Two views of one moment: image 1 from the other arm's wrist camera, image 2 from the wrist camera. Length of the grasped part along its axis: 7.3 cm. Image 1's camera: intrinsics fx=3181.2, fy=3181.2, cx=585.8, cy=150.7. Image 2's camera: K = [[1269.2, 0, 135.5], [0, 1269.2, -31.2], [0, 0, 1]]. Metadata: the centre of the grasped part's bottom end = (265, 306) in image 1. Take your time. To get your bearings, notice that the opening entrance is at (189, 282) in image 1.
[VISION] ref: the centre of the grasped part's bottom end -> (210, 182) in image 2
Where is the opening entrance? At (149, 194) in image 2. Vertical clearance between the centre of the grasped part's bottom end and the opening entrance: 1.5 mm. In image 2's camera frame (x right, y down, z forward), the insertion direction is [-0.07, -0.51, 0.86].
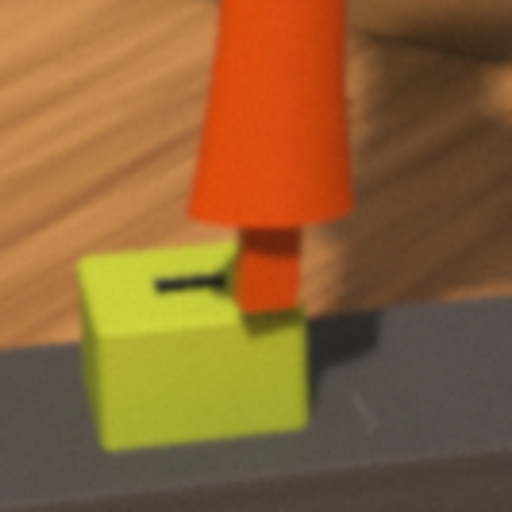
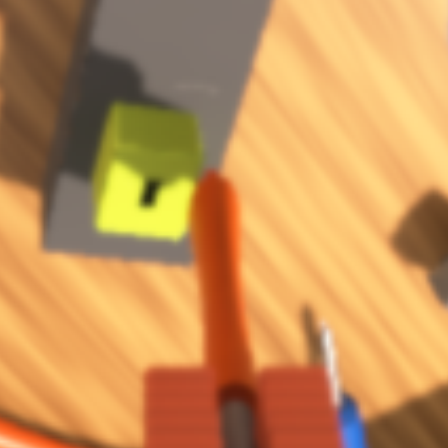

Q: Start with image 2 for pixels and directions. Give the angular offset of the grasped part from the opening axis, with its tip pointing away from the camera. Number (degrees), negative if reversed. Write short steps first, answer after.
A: If it were straight, the grasped part would be seen about 41° from end-on
It's seen about 34° from end-on
Its rear end leans 41 - 34 = 7° toward the camera, so its tip points away from the camera
So: +7

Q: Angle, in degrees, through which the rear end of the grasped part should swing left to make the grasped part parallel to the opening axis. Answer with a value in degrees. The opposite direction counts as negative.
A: -3

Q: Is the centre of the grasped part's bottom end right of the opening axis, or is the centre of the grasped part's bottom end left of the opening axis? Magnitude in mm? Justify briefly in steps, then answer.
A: Tip at (210, 182), opening at (149, 194)
Gap along the axis ≈ 1.5 mm
Pushed straight in, it lands at (209, 176)
Its miss has a component of 61.8 px right
Scale that way ≈ 6.33 px/mm
Offset = 61.8 / 6.33 = 9.8 mm
So: right, 9.8 mm

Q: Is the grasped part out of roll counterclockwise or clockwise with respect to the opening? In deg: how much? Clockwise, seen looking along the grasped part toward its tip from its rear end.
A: counterclockwise, 12°

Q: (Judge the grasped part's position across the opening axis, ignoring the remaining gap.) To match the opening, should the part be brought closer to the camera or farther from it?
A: Farther

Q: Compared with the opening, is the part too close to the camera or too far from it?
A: Too close
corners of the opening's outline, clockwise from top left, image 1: (155, 279), (219, 273), (224, 285), (159, 292)
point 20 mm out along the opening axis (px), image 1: (181, 63)
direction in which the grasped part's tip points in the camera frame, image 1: [-0.09, 0.95, 0.31]
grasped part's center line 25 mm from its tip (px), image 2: (220, 284)
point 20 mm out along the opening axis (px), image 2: (160, 285)
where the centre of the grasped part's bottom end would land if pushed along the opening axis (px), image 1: (265, 322)

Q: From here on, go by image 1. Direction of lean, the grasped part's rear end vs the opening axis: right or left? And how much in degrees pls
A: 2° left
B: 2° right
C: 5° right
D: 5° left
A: C

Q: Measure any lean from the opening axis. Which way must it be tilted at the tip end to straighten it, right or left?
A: right
